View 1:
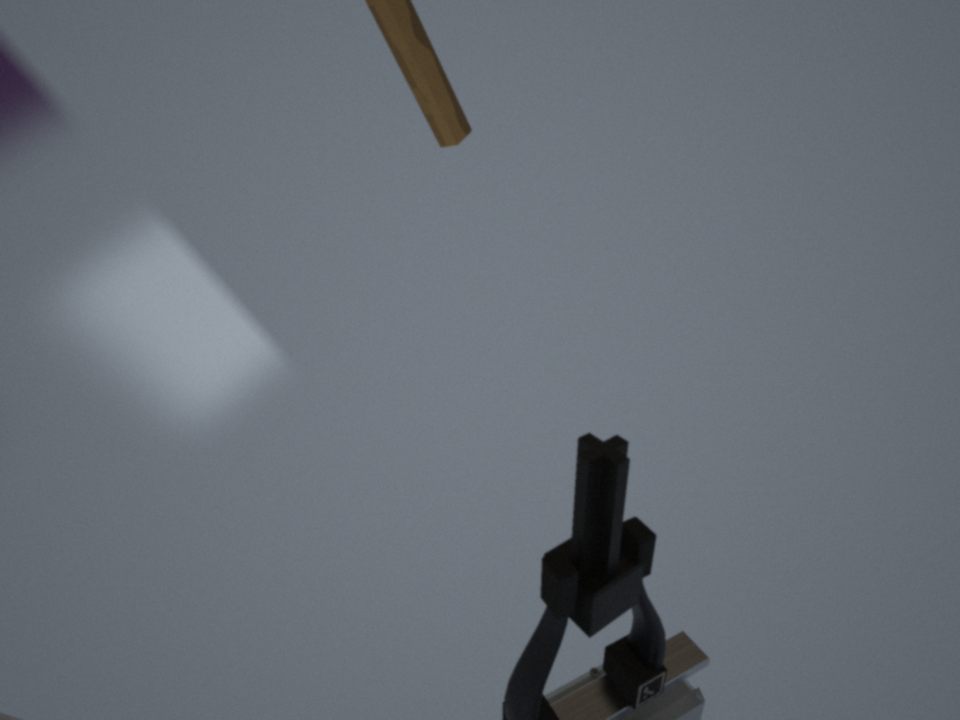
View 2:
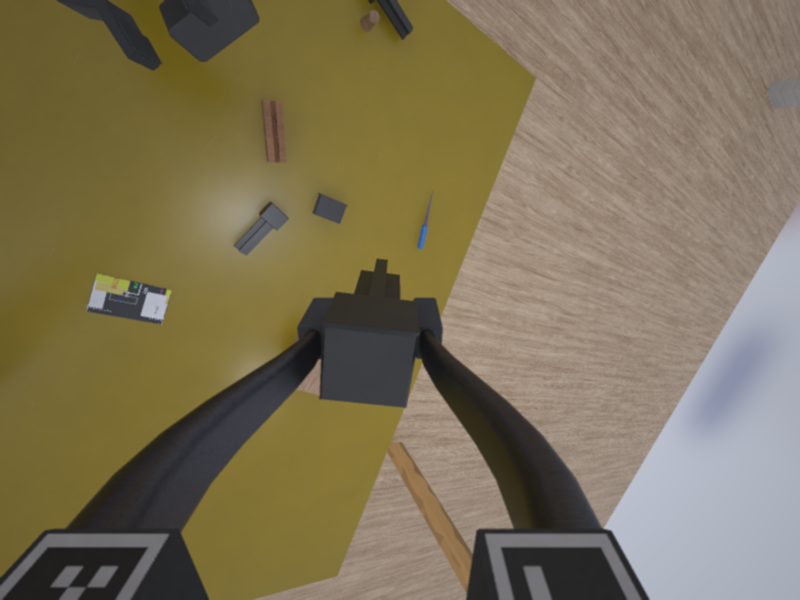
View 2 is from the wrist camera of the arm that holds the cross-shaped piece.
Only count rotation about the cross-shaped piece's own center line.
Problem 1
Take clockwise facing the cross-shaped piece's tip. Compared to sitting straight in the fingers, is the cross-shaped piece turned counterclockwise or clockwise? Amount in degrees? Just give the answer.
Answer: Counterclockwise, 8°
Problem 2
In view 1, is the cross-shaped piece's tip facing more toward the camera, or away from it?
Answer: Toward
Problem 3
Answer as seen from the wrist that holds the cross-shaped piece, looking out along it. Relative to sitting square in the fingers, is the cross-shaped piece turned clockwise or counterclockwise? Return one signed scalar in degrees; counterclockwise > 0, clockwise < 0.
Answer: -8
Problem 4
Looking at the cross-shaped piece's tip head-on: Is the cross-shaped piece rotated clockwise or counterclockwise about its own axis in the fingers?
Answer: Counterclockwise
